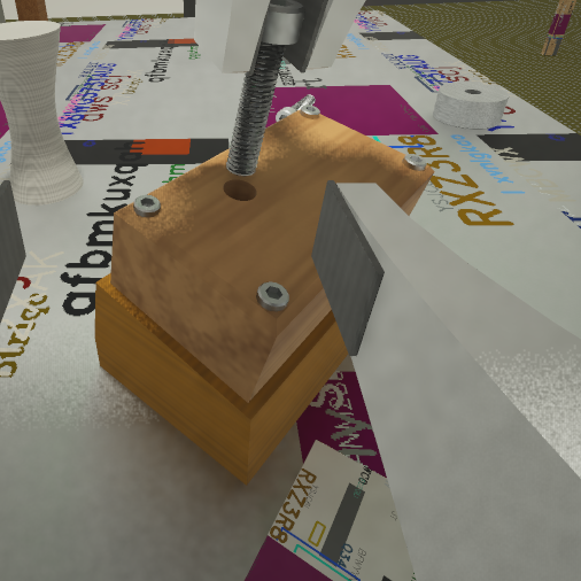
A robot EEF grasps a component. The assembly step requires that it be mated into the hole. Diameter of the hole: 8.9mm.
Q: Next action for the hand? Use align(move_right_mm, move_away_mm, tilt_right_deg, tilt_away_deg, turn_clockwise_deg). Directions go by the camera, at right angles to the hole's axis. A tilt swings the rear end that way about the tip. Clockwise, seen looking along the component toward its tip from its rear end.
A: align(1.2, -5.3, 2, -5, 0)

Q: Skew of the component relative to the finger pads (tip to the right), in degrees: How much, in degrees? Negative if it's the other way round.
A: -2
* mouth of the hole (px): (239, 190)
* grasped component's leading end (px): (240, 169)
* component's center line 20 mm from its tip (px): (256, 98)
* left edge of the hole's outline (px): (223, 185)
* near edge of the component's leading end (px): (238, 176)
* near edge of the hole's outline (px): (237, 200)
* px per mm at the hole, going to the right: 3.9
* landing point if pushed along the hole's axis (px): (238, 177)
